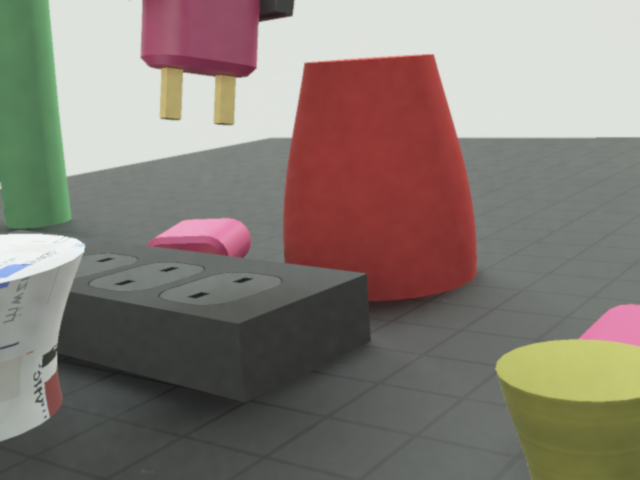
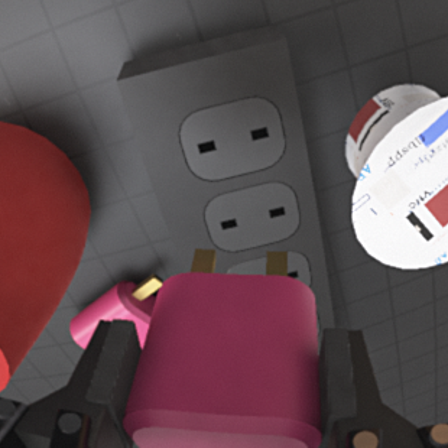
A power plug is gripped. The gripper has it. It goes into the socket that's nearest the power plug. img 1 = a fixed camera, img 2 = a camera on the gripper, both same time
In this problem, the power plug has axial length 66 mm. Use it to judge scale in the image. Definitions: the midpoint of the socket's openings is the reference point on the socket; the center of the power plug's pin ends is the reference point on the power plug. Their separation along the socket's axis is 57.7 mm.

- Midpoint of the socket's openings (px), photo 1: (221, 287)
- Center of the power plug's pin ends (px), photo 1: (197, 122)
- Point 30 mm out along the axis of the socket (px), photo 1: (213, 204)
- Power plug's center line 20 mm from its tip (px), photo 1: (199, 65)
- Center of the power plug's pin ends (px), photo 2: (241, 254)
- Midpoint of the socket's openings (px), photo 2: (233, 140)
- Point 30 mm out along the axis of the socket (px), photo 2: (241, 177)
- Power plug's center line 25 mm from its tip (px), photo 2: (234, 314)
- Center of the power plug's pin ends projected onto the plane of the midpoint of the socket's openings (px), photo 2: (225, 165)
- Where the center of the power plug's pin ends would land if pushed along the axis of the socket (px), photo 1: (212, 280)

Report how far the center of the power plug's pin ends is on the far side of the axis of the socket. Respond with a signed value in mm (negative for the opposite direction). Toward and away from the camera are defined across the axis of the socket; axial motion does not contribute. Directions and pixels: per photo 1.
11.4

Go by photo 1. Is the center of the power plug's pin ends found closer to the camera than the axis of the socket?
No

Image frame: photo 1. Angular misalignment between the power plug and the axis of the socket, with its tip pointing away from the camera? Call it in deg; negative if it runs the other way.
-8

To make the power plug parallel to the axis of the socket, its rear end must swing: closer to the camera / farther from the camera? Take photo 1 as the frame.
Closer

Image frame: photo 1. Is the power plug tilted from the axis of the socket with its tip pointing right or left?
Left

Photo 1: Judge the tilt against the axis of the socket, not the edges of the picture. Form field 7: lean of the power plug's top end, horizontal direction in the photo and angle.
Right, 7°

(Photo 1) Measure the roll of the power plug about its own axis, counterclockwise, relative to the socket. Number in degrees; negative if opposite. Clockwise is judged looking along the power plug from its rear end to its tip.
-11

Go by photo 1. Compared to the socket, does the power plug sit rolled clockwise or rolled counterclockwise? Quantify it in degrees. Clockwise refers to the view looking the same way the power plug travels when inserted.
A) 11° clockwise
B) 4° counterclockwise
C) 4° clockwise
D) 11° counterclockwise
A
